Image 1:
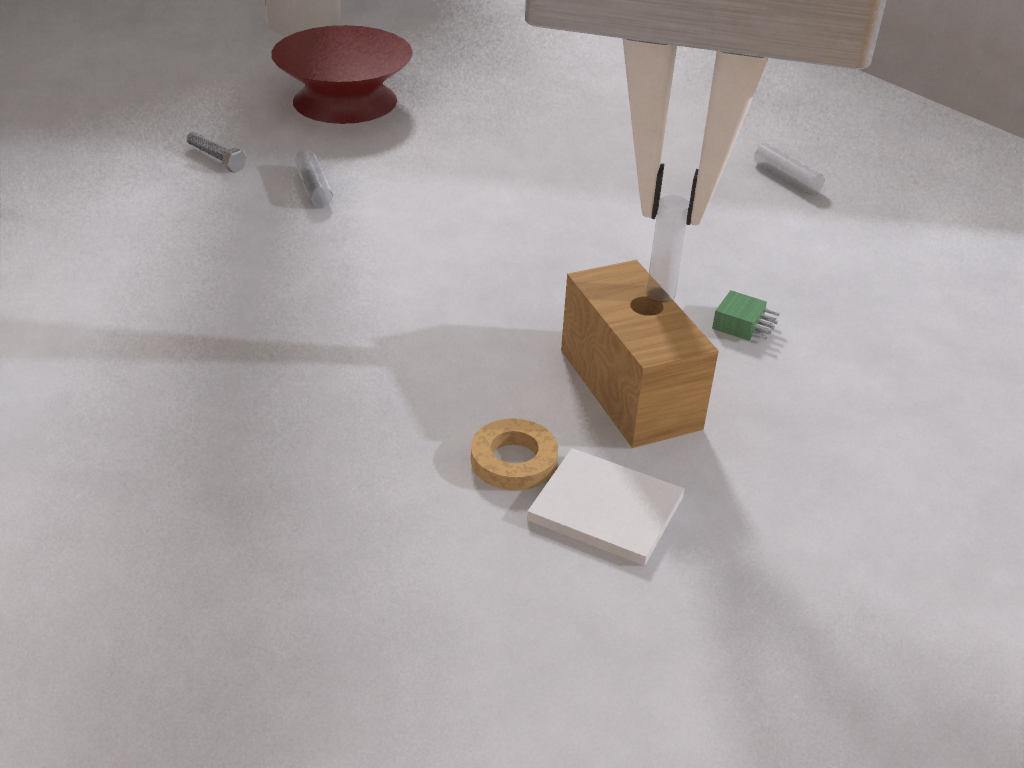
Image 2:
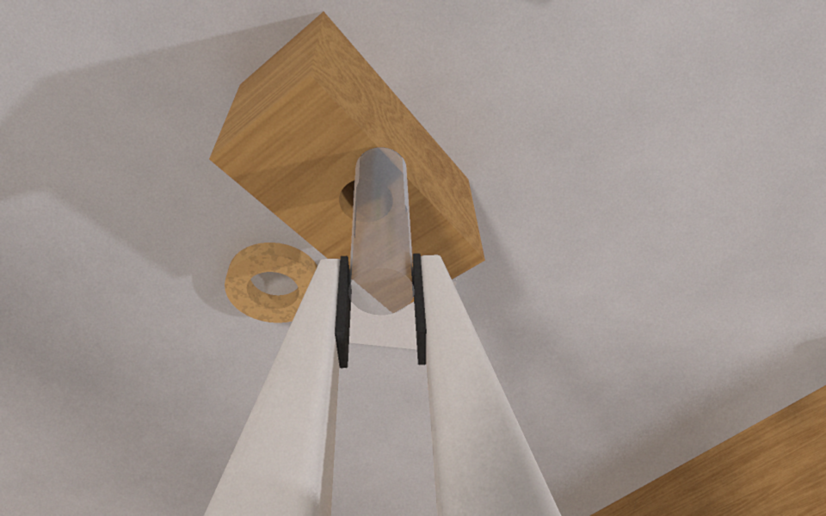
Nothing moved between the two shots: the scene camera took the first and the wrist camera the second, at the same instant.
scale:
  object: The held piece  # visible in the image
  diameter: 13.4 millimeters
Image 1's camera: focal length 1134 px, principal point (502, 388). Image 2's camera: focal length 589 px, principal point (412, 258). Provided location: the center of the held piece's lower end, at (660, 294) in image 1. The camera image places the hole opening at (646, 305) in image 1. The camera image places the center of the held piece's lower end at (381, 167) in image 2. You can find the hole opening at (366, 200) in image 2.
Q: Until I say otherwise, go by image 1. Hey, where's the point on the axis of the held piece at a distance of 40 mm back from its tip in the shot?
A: (672, 217)
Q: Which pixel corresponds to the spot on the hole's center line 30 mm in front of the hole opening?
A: (654, 248)
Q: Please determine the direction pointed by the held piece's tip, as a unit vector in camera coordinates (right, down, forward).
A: [-0.03, 0.78, 0.63]
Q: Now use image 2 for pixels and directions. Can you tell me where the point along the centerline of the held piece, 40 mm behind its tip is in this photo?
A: (381, 268)
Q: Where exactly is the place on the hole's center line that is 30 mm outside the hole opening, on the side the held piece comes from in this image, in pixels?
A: (363, 274)
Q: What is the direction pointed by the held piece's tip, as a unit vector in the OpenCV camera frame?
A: [-0.04, -0.65, 0.75]
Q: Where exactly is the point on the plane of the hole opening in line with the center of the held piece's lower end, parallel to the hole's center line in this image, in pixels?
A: (381, 167)
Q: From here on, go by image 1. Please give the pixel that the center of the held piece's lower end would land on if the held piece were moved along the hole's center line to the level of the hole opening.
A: (660, 294)
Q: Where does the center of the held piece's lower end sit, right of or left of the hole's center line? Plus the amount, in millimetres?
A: Right, 5 mm
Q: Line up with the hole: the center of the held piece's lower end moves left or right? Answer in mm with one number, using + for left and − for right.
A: 5
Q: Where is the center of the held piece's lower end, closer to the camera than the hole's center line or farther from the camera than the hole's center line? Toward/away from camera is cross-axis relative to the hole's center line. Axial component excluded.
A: Farther
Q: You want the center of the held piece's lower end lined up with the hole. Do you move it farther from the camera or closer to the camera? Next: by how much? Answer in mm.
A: Closer, 10 mm
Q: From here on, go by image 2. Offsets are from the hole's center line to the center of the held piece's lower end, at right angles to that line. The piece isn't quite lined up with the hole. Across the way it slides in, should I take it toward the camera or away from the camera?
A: away
